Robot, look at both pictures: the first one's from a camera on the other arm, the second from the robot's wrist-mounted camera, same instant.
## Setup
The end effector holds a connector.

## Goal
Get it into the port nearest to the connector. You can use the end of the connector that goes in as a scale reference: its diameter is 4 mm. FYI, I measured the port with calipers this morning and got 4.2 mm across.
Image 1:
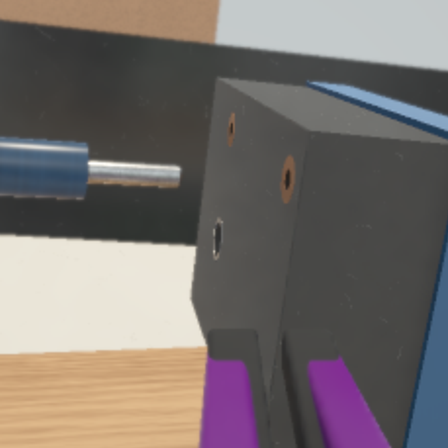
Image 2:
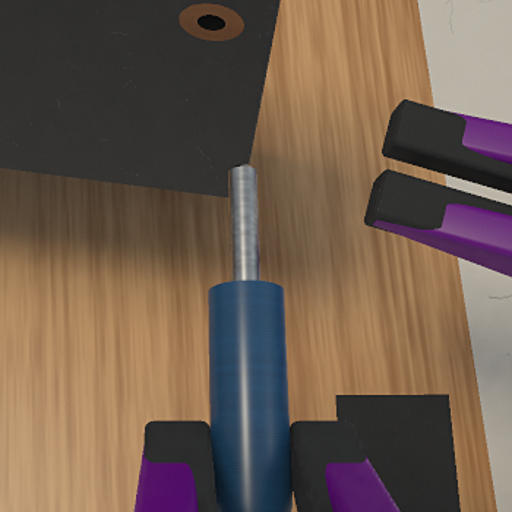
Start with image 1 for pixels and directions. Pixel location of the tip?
(180, 176)
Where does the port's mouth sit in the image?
(287, 179)
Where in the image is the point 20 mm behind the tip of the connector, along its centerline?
(72, 170)
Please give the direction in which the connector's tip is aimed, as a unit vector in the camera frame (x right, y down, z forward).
[0.95, 0.04, 0.30]
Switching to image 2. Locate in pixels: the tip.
(242, 168)
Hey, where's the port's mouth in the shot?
(211, 22)
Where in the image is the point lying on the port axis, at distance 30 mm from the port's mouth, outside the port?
(184, 210)
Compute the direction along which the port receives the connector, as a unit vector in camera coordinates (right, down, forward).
[0.14, -0.94, 0.32]
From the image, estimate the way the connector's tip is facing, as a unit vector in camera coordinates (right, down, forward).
[0.00, -0.94, 0.33]
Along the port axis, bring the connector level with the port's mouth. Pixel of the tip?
(260, 27)
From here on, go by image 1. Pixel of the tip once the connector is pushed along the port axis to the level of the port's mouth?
(297, 186)
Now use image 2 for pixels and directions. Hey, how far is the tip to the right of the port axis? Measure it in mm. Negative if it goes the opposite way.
7
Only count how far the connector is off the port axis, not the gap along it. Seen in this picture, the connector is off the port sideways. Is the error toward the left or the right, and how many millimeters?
Toward the right, 7 mm
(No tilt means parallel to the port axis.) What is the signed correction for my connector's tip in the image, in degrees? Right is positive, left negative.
8°
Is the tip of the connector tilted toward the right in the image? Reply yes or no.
no
